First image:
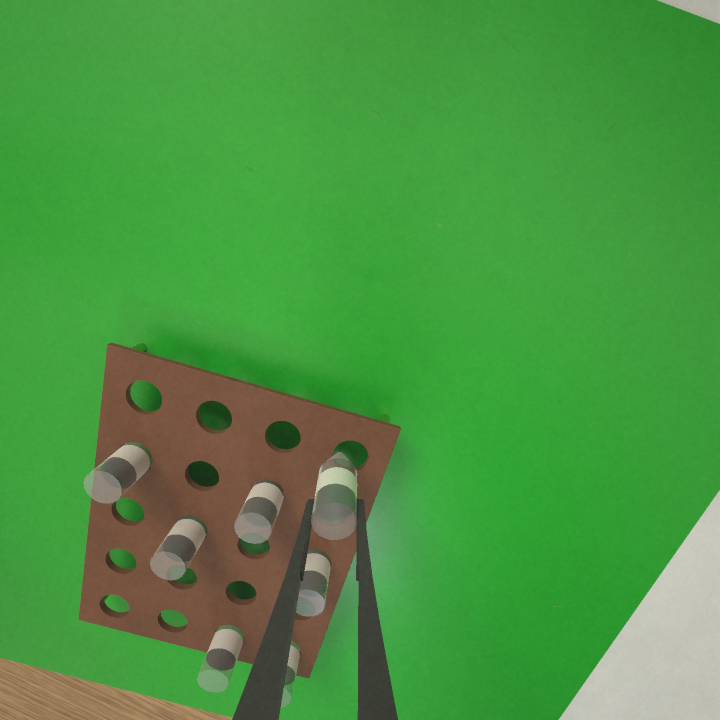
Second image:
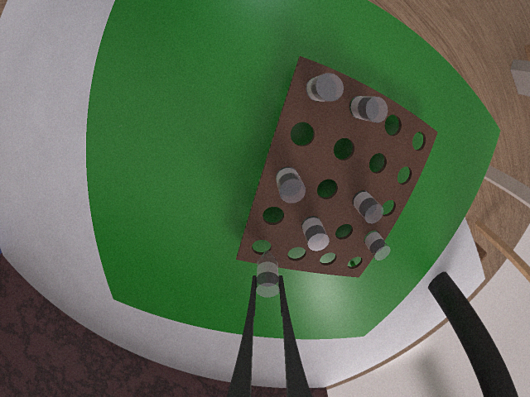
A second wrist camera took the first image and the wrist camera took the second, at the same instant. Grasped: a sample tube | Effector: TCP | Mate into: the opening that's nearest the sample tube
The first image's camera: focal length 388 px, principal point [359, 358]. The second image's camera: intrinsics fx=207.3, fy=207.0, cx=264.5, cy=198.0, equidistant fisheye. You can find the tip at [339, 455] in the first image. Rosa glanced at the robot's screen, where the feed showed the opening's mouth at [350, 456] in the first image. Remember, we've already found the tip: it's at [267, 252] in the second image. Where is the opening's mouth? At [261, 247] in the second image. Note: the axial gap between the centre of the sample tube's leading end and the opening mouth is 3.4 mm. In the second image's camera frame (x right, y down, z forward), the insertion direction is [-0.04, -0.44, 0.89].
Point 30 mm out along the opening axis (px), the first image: [345, 496]
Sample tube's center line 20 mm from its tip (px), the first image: [337, 482]
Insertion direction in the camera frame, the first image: [0.04, -0.29, 0.96]
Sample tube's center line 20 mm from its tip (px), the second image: [267, 268]
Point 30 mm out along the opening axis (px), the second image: [262, 272]
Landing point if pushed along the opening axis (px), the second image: [267, 249]
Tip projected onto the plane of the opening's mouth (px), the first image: [340, 451]

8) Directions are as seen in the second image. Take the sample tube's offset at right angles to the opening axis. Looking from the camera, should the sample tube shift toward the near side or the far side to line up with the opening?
Near side

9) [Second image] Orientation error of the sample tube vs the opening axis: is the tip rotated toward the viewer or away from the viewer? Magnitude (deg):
1.4 degrees away

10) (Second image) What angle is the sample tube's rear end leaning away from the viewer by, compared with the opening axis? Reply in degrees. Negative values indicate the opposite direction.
-1.4

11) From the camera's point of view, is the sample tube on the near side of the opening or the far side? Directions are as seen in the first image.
The near side.

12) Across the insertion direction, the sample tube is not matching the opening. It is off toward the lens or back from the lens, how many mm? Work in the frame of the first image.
Toward the lens, 1.7 mm.
